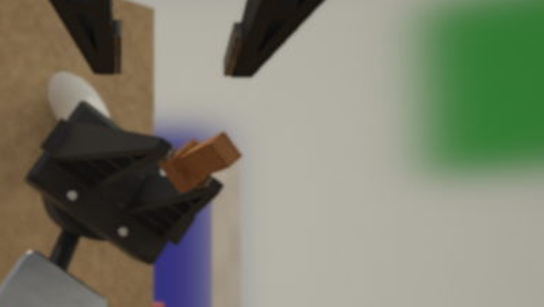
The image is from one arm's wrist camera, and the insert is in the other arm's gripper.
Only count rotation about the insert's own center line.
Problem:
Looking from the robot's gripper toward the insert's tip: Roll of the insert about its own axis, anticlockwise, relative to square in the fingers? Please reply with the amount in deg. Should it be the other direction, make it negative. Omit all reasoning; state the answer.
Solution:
16
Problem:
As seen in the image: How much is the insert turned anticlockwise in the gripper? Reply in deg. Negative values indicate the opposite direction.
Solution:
-16
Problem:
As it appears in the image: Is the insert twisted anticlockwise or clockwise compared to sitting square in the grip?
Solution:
clockwise
